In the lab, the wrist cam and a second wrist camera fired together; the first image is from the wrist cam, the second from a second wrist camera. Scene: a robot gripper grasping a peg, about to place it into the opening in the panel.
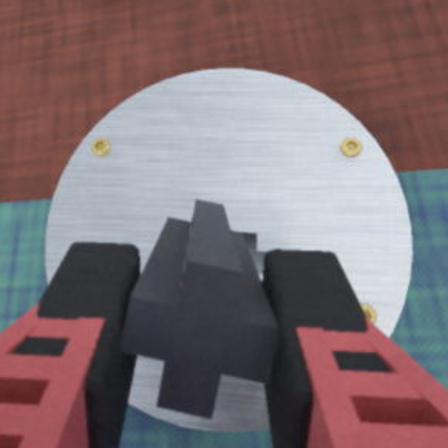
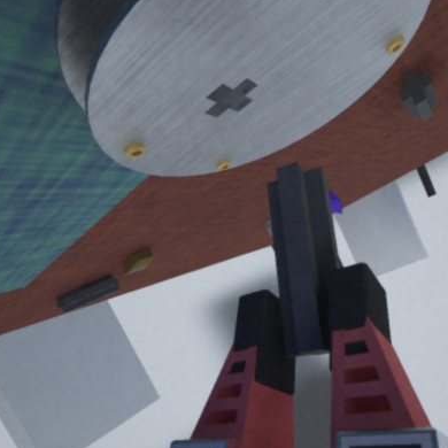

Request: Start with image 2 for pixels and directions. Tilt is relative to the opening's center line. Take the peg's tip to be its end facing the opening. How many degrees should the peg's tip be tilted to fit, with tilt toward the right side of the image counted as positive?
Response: -16°
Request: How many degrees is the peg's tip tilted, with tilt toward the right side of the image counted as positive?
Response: 16°
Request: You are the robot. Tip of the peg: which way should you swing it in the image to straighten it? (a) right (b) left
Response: b
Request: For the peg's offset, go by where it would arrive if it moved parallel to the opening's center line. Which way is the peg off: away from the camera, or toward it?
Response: toward
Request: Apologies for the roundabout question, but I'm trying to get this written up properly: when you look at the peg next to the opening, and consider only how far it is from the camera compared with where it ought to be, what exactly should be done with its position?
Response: Move it farther from the camera
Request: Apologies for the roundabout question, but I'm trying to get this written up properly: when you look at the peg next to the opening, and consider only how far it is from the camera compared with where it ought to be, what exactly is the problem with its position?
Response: It's too close to the camera
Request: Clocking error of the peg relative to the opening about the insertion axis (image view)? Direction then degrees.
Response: CW 10 deg
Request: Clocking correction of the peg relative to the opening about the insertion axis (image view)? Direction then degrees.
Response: CCW 10 deg
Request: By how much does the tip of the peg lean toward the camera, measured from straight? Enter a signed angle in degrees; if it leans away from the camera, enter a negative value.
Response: -21°
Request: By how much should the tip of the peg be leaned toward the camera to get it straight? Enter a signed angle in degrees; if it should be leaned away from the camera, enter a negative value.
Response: 21°
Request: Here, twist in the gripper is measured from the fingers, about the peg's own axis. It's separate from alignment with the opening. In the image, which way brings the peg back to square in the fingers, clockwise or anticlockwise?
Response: anticlockwise
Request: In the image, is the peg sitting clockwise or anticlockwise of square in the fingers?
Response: clockwise
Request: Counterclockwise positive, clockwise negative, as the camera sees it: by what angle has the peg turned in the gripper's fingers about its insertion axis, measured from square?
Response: -10°
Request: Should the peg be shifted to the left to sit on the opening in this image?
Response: Yes
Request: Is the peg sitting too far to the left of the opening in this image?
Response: No
